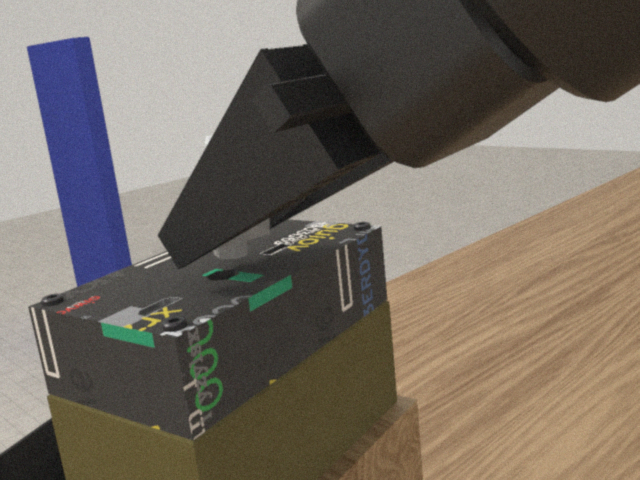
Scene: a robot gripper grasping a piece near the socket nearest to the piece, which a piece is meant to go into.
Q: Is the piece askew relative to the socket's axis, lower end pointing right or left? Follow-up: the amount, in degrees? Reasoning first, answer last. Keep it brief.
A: Lower end at (230, 255)
10 mm back along its center line: (229, 226)
If it were straight, that would be at (226, 227)
The difference has a component of 3.6 px right
At about 2.99 px/mm, that's 3.6 / 2.99 = 1.2 mm
Its tail end leans asin(1.2 / 10) = 7° that way, so its lower end points left
Answer: Left, 7 degrees
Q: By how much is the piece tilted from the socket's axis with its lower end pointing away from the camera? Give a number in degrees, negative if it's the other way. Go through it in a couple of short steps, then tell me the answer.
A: If it were straight, the piece would be seen about 74° from end-on
It's seen about 75° from end-on
Its tail end leans 75 - 74 = 1° away from the camera, so its lower end points toward the camera
Answer: -1
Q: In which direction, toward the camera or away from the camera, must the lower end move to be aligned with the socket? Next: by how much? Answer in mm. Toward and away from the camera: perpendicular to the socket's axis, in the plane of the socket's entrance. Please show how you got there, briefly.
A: Lower end at (230, 255), socket at (222, 274)
Gap along the axis ≈ 4.9 mm
Pushed straight in, it lands at (232, 268)
Its miss has a component of 4.5 px away from the camera
Scale that way ≈ 0.88 px/mm
Offset = 4.5 / 0.88 = 5.1 mm
Answer: Toward, 5.1 mm
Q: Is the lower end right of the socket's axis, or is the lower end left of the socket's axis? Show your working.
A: Lower end at (230, 255), socket at (222, 274)
Gap along the axis ≈ 4.9 mm
Pushed straight in, it lands at (232, 268)
Its miss has a component of 10.5 px right
Scale that way ≈ 2.98 px/mm
Offset = 10.5 / 2.98 = 3.5 mm
Answer: Right
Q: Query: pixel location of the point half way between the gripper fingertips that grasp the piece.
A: (218, 231)
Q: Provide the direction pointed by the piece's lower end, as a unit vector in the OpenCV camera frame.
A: [-0.01, 0.97, 0.23]
